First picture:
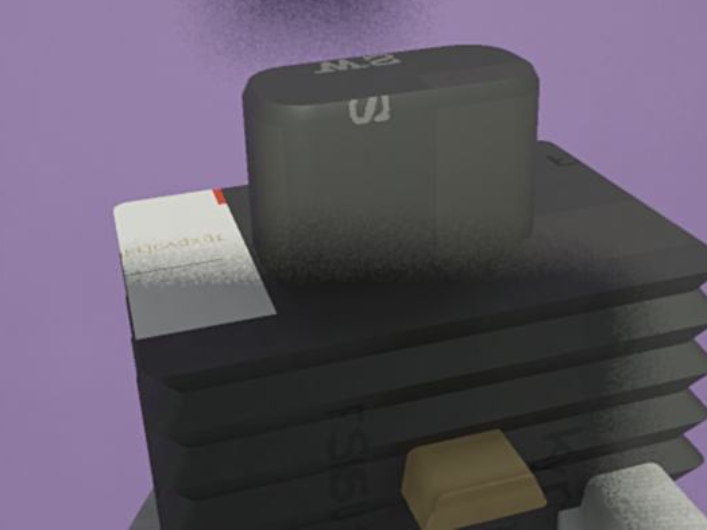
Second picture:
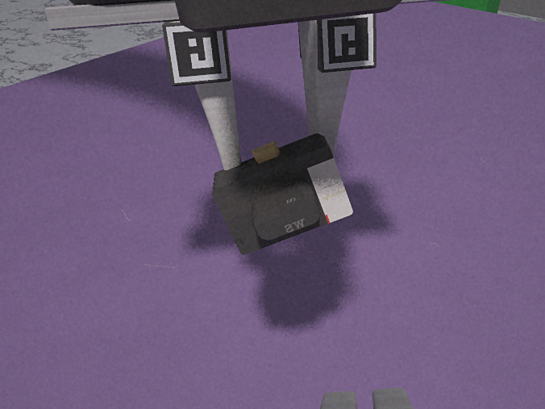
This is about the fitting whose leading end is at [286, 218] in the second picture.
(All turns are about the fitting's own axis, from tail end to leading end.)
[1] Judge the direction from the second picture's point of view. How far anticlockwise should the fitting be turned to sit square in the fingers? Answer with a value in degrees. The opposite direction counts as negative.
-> -16.8
